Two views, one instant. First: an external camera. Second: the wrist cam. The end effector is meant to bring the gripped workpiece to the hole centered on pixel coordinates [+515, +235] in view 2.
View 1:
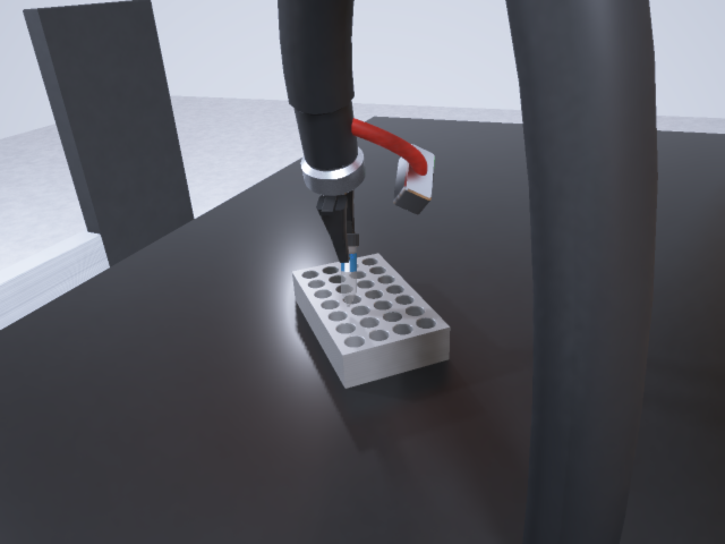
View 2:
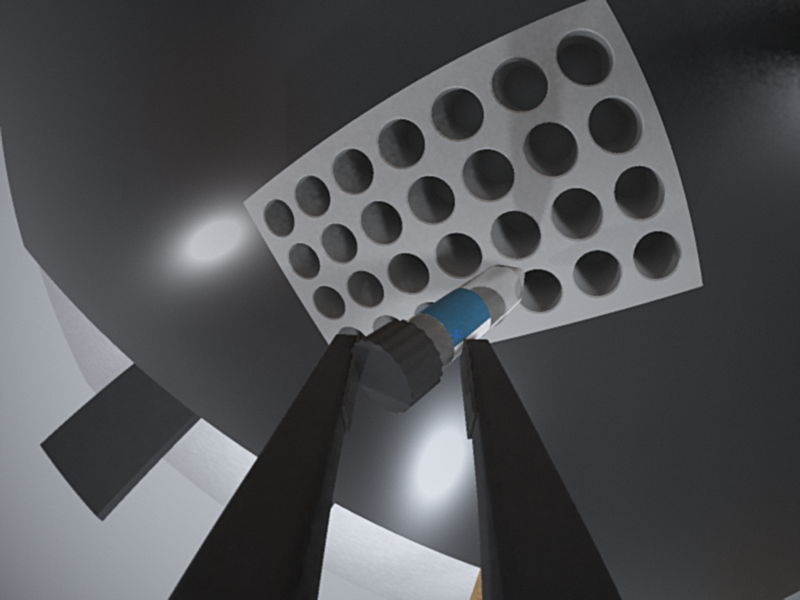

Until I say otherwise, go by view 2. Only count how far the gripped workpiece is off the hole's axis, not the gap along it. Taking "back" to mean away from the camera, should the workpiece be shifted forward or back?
forward
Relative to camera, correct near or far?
Near
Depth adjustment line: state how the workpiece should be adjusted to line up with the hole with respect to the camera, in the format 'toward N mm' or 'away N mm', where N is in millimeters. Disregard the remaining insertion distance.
toward 11.3 mm
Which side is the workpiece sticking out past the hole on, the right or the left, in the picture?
right
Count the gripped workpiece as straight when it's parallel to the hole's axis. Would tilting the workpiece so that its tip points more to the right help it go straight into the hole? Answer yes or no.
no
